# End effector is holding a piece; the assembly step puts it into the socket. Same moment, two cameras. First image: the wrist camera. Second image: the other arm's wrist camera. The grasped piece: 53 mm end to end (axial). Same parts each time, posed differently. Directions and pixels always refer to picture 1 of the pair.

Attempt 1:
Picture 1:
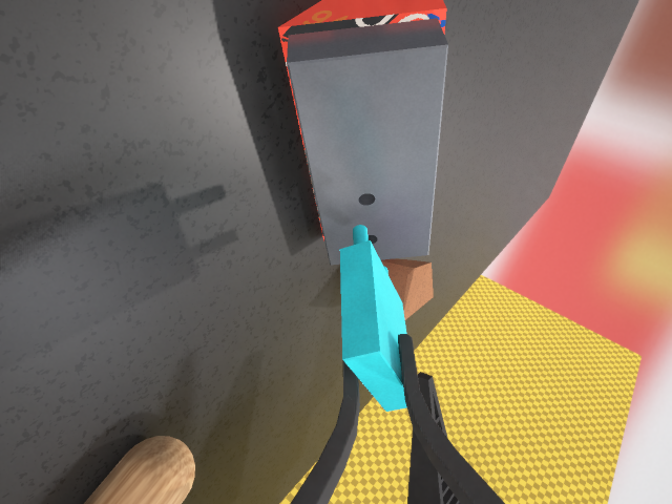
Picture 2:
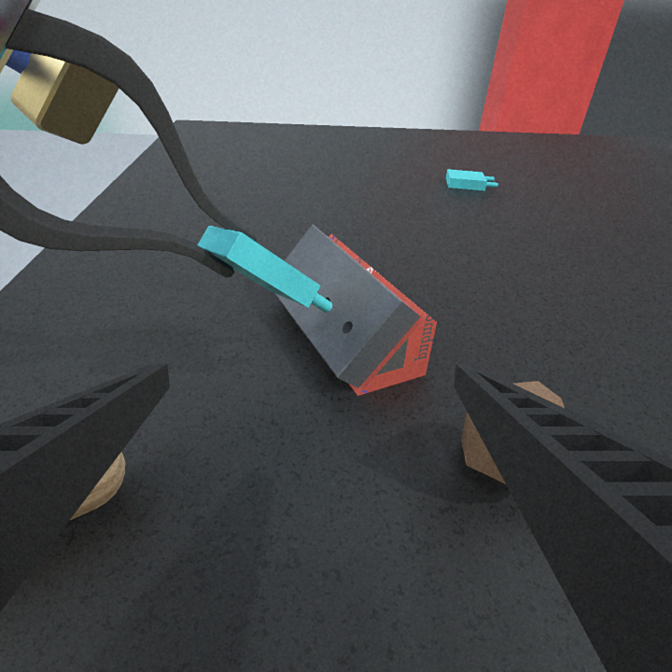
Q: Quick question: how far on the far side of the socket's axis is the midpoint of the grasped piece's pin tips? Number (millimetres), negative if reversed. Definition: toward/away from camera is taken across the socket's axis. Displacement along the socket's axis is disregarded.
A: 0
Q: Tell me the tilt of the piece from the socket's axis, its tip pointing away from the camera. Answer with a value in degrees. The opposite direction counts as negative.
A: 5
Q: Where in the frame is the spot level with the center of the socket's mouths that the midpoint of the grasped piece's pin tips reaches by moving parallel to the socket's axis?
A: (367, 220)

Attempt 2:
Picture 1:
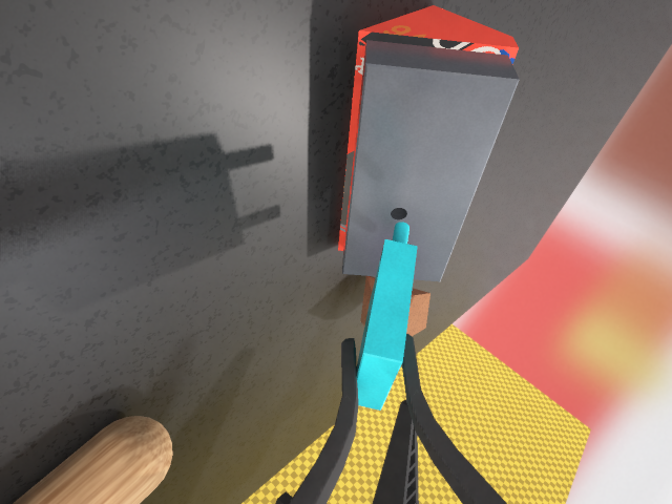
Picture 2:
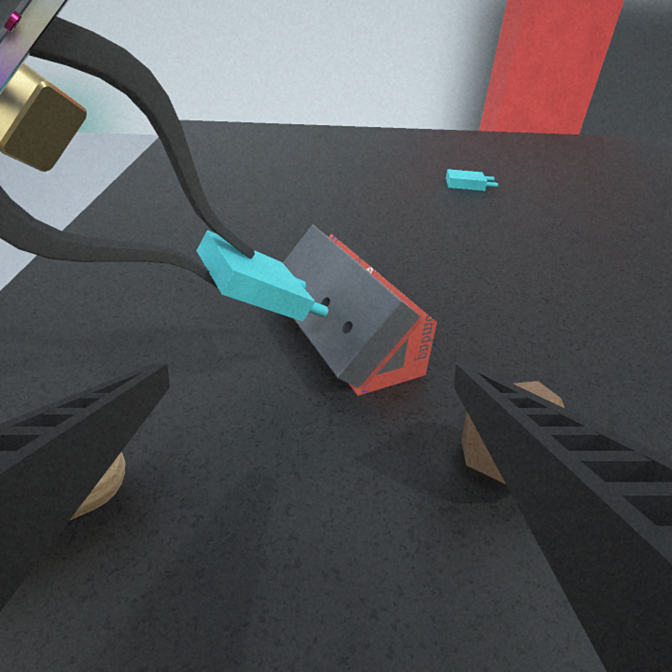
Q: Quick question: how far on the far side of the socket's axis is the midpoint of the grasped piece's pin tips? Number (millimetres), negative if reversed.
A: -6
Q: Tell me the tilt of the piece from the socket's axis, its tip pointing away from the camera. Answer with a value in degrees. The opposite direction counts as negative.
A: -1
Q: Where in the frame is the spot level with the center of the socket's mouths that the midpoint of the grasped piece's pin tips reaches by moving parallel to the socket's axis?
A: (395, 224)

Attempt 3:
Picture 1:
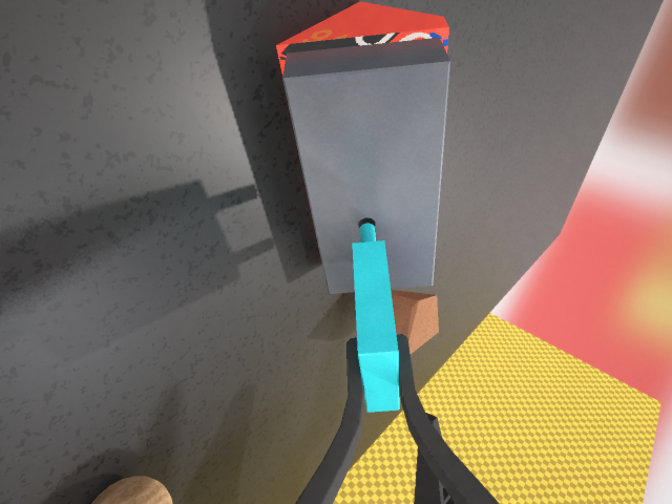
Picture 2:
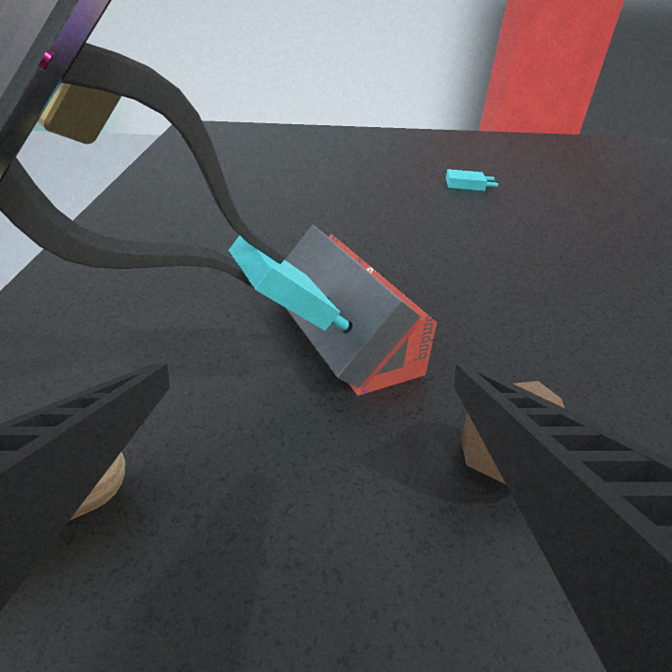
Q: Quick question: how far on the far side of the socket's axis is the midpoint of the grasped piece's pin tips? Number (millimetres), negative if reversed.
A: 0
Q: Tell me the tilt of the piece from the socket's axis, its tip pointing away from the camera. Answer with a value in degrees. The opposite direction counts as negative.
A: 0
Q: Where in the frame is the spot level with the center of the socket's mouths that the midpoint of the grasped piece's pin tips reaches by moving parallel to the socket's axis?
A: (368, 247)
